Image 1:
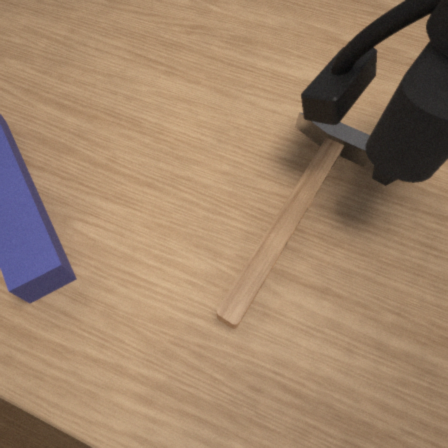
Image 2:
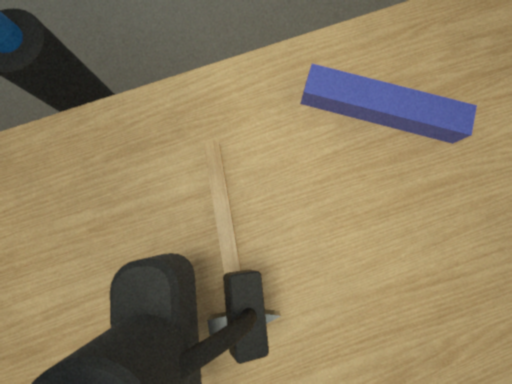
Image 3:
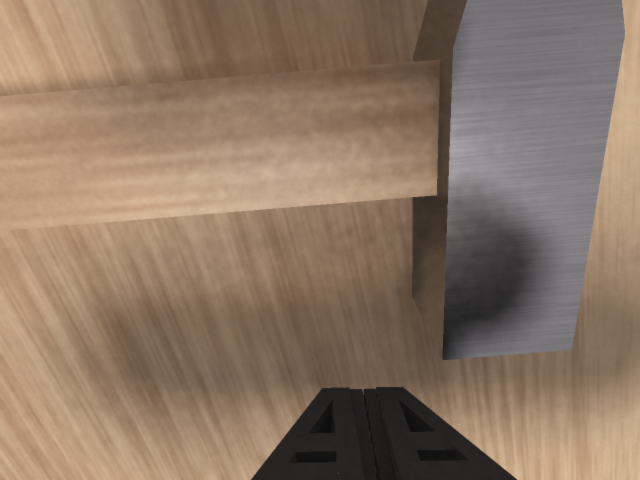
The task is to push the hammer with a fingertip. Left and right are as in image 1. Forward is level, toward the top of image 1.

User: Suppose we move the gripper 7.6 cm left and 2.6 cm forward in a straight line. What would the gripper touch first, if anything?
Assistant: The hammer
